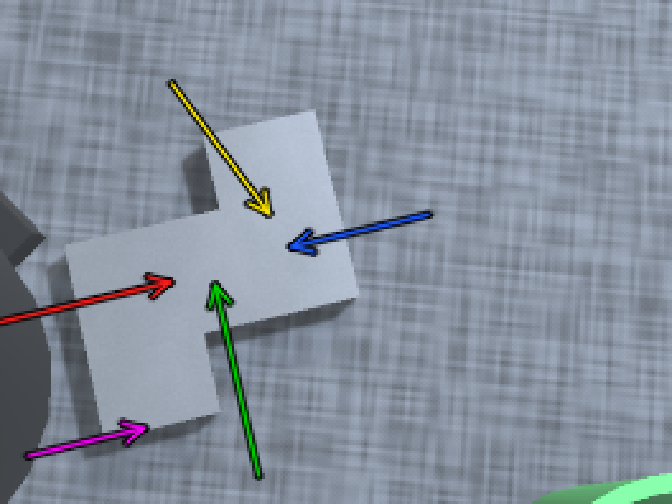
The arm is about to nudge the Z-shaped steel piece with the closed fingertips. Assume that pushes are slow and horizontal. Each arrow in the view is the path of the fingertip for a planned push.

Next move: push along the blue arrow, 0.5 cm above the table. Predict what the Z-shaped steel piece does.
It slides along with almost no turn.
